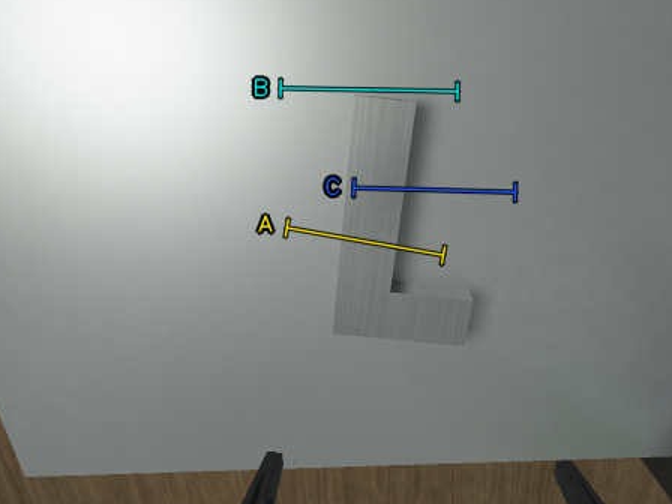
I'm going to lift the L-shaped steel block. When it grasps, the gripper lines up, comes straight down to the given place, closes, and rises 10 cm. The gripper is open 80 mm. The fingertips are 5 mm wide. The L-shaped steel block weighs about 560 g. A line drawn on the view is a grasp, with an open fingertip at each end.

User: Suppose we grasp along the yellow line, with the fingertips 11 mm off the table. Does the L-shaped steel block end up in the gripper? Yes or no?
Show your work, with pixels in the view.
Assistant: Open fingertips: [286, 227] and [443, 255]
Way in: clear.
The fingers overlap it by 5 mm from their tips.
Width at the pads: 27 mm
Once gripped, the pads press on it about 5° from head-on.
Weight: about 560 g
Center of mass: [385, 249], 11 mm horizontally from the middle of where it's gripped
The pads can hold that.
Answer: Yes
